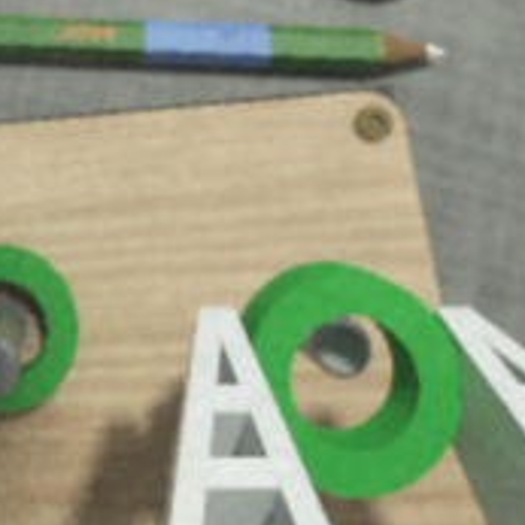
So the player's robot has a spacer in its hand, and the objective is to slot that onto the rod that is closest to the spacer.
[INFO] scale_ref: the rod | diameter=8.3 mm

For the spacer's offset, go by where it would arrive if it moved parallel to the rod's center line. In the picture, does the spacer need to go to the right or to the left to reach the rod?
It needs to go to the right.
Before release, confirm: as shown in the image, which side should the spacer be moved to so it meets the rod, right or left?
Right
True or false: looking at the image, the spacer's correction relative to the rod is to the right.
True
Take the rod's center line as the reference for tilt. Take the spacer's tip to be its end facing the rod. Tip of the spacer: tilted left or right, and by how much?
Left by 8°
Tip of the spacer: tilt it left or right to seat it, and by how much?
Right by 8°
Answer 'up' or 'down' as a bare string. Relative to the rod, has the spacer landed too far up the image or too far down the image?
down
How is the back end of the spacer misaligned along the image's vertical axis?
Tilted down
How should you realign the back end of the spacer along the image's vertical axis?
Tilt it up
